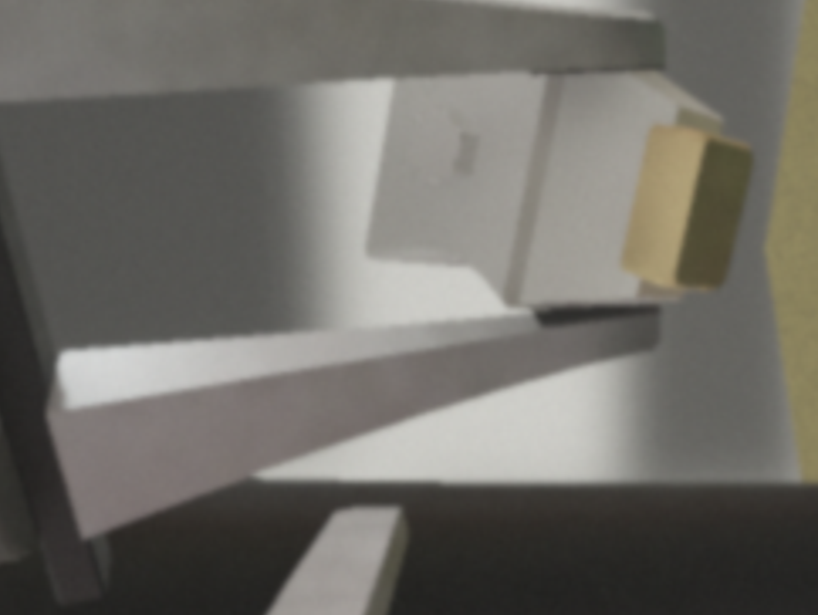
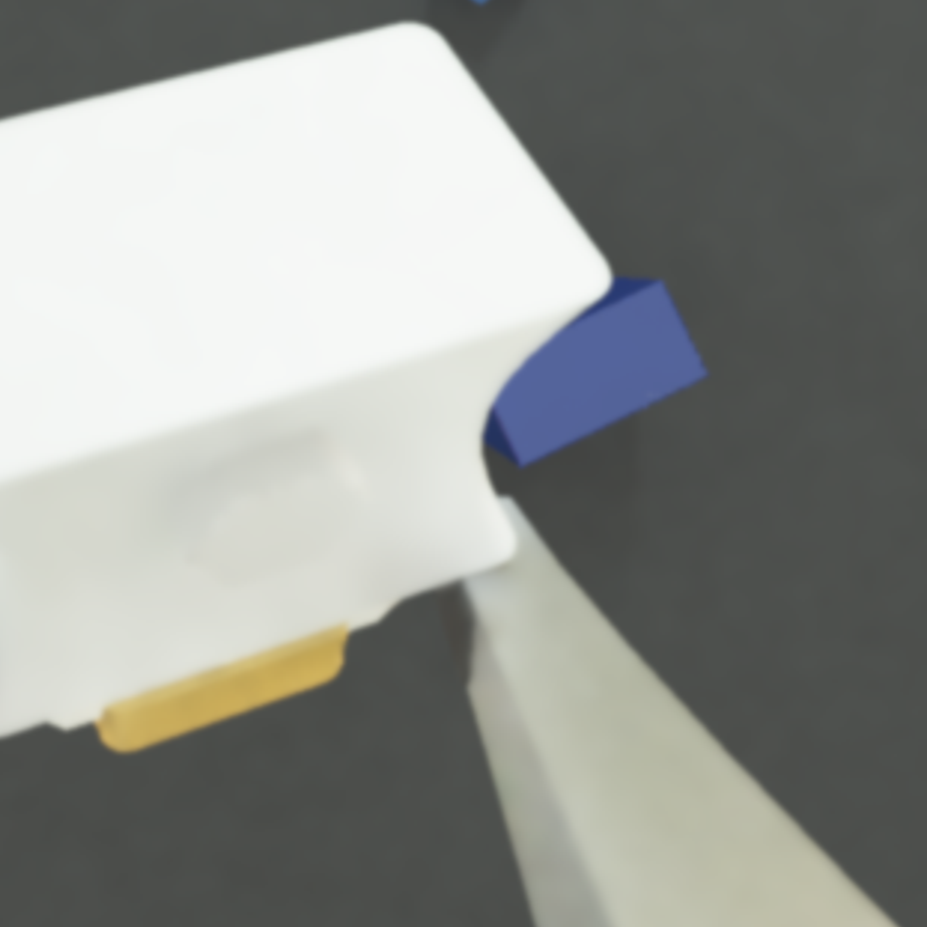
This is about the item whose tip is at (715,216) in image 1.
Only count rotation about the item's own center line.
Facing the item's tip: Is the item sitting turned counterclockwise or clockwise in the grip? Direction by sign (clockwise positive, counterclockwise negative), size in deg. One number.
20
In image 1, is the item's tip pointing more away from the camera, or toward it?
toward
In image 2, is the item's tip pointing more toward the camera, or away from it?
away
